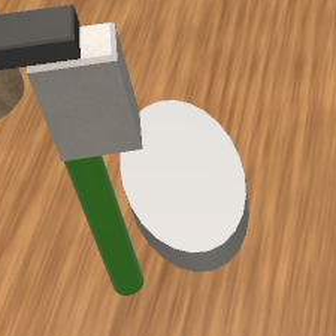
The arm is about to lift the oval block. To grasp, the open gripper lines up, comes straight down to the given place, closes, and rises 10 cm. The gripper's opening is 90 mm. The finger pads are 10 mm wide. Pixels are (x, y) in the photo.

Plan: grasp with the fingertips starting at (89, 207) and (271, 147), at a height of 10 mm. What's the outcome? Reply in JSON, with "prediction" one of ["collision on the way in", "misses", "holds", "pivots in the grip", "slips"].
{"prediction": "holds"}
